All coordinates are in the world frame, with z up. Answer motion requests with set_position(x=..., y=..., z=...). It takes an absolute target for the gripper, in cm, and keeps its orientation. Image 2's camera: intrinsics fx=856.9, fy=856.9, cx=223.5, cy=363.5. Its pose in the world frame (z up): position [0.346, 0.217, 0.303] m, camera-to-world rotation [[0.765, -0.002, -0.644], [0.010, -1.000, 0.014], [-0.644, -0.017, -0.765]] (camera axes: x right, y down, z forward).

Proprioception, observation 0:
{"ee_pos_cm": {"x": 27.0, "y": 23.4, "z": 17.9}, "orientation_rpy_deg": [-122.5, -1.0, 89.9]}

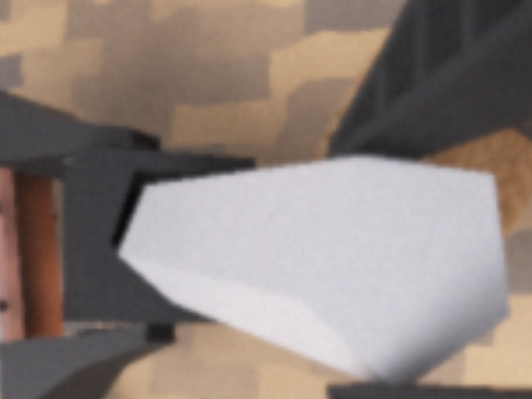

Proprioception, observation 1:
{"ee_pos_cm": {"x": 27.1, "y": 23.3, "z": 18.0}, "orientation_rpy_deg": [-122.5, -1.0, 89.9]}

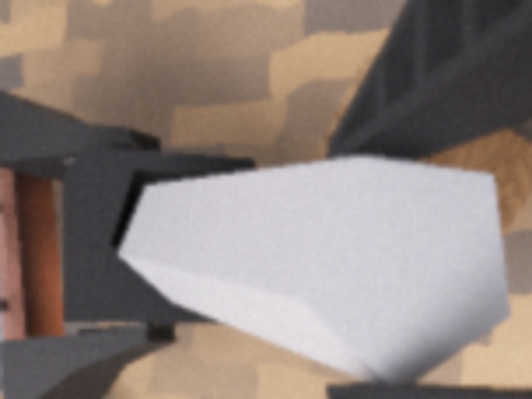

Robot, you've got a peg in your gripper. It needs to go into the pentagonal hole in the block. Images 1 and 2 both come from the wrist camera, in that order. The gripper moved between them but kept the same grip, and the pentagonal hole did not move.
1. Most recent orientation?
[-122.5, -1.0, 89.9]

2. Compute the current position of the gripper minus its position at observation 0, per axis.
{"x": 0.1, "y": -0.1, "z": 0.1}
